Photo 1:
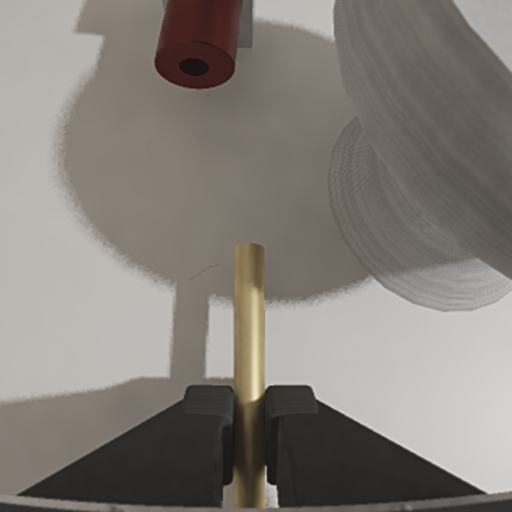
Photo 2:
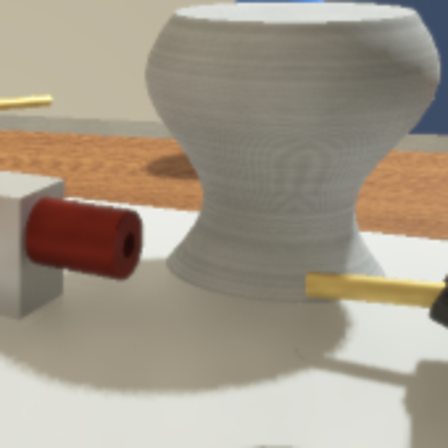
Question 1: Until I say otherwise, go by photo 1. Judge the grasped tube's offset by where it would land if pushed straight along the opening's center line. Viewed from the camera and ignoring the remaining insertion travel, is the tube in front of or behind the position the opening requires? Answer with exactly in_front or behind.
behind

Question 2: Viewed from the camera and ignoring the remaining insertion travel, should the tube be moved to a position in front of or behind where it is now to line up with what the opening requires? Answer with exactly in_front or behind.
in_front

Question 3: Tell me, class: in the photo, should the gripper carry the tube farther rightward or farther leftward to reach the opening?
It should carry it farther leftward.

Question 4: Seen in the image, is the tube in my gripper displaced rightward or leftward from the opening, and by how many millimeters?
Rightward, 18 mm

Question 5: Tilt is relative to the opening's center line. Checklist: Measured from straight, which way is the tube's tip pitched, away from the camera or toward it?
The tip is pitched 4° away from the camera.

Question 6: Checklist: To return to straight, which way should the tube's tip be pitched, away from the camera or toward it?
The tip should be pitched 4° toward the camera.

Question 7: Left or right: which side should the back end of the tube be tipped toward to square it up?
Left
